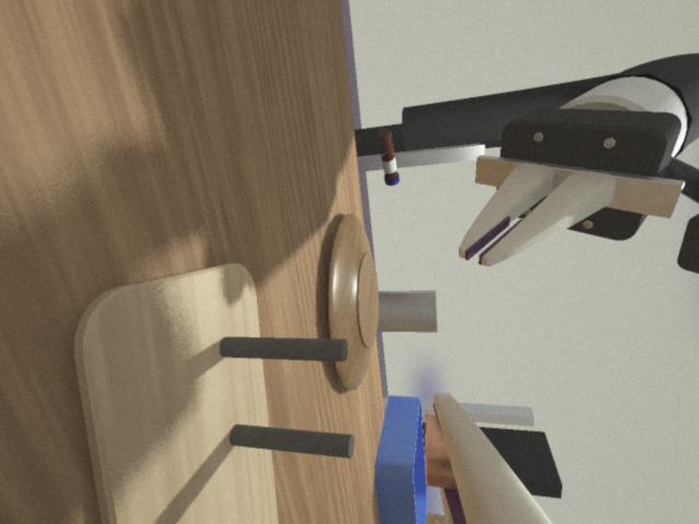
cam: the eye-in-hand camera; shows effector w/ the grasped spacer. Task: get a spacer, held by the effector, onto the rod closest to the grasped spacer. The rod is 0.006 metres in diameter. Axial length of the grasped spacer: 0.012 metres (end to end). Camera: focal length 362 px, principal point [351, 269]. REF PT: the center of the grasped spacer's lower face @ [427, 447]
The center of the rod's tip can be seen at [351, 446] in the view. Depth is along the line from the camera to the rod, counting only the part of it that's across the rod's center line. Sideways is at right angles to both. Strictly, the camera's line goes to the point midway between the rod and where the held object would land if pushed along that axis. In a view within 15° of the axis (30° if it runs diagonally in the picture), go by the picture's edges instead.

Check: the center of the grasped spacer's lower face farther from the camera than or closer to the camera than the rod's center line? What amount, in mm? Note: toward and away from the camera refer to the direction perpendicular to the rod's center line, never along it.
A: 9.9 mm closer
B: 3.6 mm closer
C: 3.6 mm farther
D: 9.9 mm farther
C

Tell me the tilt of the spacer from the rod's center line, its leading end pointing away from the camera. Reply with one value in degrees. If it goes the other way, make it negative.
0

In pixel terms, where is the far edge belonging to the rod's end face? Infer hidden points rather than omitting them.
[354, 446]

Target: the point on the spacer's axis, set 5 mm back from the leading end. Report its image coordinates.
[446, 449]

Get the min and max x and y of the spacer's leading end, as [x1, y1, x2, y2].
[424, 412, 429, 485]

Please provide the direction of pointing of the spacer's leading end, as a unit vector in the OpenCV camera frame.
[-0.97, 0.03, 0.26]

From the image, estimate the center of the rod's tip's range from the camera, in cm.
11.2 cm

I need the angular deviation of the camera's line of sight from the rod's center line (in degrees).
76°

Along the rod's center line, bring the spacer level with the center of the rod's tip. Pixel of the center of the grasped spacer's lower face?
[355, 440]

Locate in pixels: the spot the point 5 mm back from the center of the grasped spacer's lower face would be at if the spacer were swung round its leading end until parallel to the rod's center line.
[446, 449]
